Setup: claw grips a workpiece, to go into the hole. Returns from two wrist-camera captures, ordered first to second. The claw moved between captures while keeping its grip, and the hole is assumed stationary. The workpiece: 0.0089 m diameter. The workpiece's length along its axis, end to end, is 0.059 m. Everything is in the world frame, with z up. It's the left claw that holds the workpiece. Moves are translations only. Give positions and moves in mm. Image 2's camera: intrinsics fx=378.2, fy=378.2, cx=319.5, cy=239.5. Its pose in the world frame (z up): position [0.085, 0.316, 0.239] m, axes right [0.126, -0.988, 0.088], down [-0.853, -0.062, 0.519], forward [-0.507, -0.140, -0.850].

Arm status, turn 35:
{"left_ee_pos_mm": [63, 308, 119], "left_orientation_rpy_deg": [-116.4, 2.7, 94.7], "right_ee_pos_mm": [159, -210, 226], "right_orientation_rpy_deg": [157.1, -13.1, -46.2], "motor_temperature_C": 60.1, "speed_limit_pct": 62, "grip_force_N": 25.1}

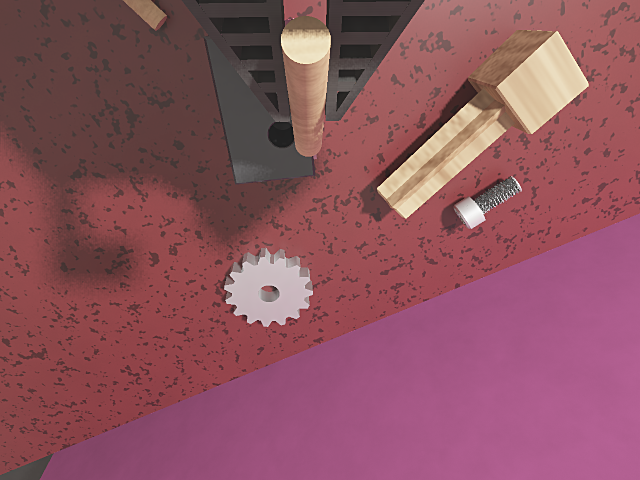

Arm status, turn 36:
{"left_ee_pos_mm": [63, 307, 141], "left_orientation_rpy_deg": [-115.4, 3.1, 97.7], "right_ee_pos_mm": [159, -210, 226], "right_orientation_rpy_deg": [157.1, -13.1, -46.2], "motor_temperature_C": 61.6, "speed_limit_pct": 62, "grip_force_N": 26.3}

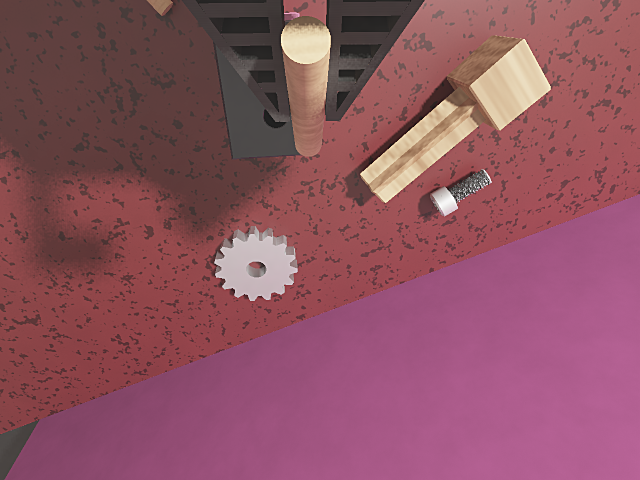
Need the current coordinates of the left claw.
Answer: [63, 307, 141]
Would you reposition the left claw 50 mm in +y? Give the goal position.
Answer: [63, 357, 141]
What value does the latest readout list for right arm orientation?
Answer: [157.1, -13.1, -46.2]
